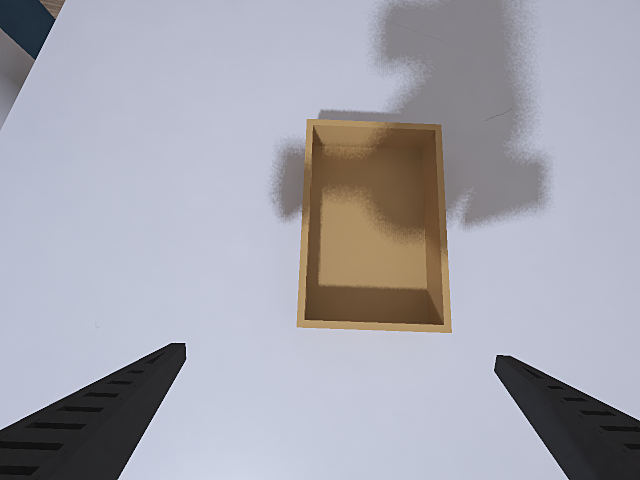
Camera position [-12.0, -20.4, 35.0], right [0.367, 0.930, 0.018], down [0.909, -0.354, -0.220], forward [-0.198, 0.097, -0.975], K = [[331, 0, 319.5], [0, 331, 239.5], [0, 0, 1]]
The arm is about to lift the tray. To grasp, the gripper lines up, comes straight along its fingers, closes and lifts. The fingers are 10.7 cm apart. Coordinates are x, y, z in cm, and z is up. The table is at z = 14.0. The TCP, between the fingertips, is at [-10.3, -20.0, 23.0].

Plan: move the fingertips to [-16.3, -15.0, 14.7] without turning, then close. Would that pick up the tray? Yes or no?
Yes
